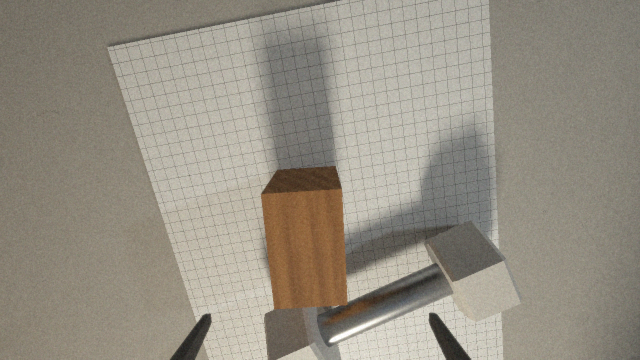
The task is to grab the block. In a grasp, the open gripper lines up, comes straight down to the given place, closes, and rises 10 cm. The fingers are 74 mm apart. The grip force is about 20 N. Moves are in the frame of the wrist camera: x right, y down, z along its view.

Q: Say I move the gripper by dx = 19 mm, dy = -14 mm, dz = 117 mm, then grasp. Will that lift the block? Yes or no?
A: No

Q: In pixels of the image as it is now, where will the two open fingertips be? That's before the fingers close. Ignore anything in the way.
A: [295, 224] and [396, 224]

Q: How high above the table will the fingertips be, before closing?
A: 22 mm

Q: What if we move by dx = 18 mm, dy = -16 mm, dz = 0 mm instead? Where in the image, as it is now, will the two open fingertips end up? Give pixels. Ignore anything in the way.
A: [264, 269] and [482, 268]

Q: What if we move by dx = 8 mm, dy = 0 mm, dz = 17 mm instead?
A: [247, 298] and [434, 297]

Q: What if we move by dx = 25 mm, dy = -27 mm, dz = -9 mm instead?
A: [279, 243] and [519, 242]

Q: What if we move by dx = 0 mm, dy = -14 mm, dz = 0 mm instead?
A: [211, 275] and [428, 274]

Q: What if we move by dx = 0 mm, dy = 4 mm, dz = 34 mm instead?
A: [238, 291] and [402, 290]

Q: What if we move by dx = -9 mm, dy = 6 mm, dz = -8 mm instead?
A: [171, 349] and [409, 348]
